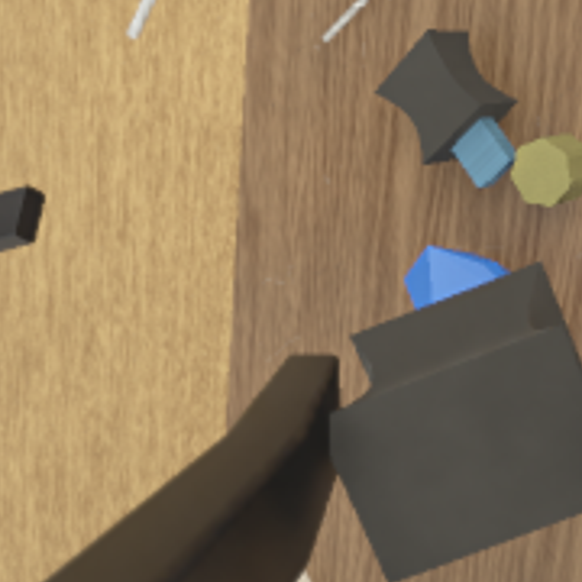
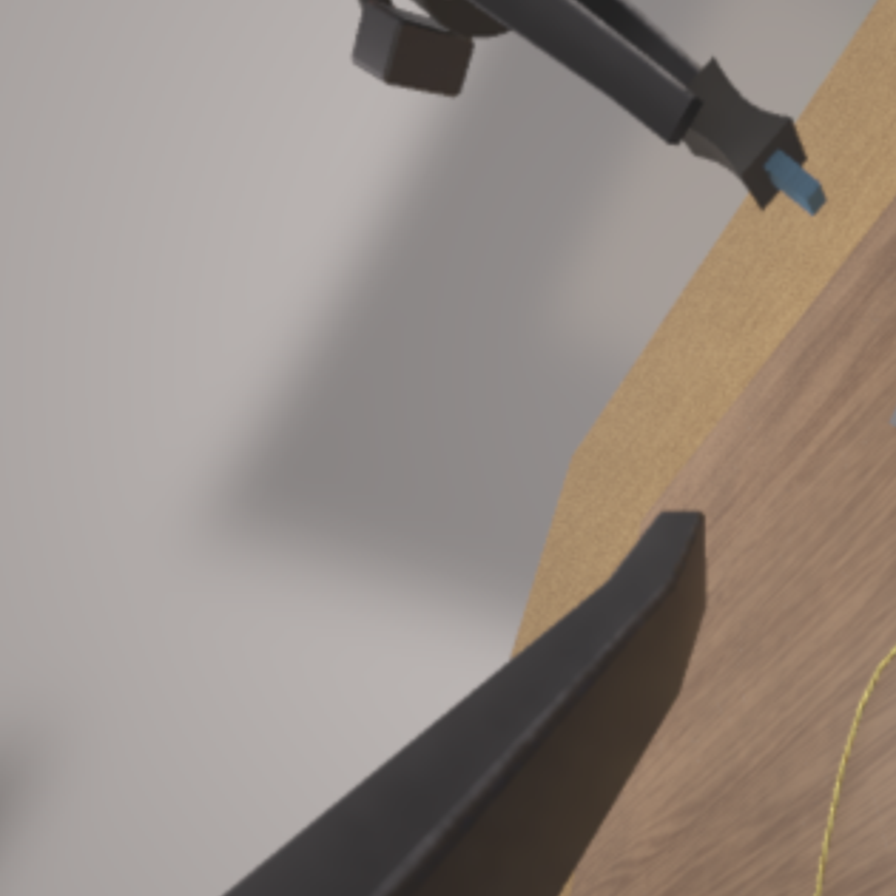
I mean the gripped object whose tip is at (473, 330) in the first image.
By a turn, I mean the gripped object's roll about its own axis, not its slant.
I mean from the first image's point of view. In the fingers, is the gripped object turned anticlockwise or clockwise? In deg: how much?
anticlockwise, 22 degrees

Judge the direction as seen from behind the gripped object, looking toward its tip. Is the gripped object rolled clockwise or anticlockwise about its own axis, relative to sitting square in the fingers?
anticlockwise
